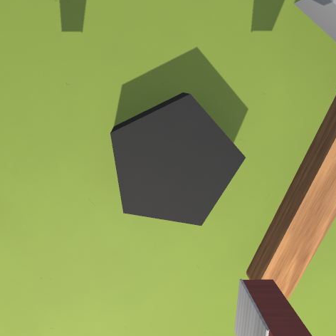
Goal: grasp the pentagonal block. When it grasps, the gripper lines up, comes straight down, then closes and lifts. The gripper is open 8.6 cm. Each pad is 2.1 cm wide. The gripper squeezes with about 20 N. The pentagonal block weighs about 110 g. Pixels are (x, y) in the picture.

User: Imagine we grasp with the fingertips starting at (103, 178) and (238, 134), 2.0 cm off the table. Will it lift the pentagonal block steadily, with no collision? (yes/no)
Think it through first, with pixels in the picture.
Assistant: Way in: clear.
The fingers overlap it by 1.0 cm from their tips.
Width at the pads: 7.5 cm
Once gripped, the pads press on it about 20° from head-on.
Weight: about 110 g
Center of mass: (171, 161), 0.4 cm horizontally from the middle of where it's gripped
The pads can hold that.
Answer: yes
